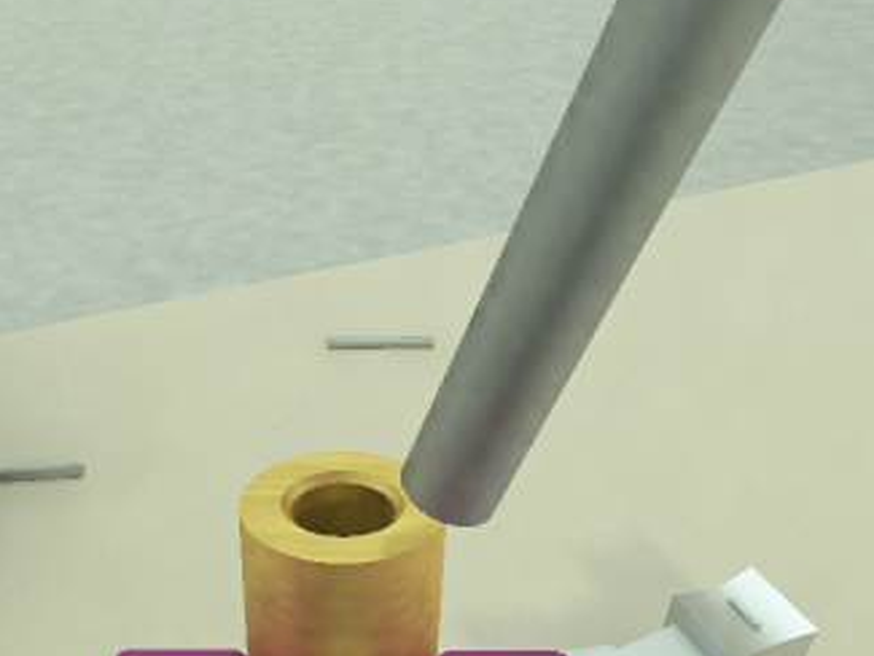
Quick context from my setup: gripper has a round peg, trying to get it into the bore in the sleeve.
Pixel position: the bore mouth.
(342, 501)
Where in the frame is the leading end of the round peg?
(446, 493)
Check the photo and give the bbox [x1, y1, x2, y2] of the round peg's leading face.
[398, 459, 493, 530]
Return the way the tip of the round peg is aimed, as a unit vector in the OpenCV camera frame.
[-0.29, 0.75, 0.59]
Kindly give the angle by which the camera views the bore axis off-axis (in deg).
58
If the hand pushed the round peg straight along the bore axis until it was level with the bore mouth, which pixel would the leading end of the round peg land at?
(443, 533)
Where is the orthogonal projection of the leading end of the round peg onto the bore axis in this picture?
(343, 463)
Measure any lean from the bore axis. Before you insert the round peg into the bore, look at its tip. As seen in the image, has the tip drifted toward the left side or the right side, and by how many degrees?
The left side, 18 degrees
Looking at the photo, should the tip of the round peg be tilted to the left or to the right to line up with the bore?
To the right.
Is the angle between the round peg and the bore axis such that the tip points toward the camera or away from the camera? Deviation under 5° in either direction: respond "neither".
Away
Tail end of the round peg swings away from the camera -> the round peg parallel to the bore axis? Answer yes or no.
Yes
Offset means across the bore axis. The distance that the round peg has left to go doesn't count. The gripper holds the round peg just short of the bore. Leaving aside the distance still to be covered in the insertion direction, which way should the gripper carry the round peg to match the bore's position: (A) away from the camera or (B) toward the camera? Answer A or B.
A
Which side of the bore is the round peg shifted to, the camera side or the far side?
The camera side, 3.1 mm.
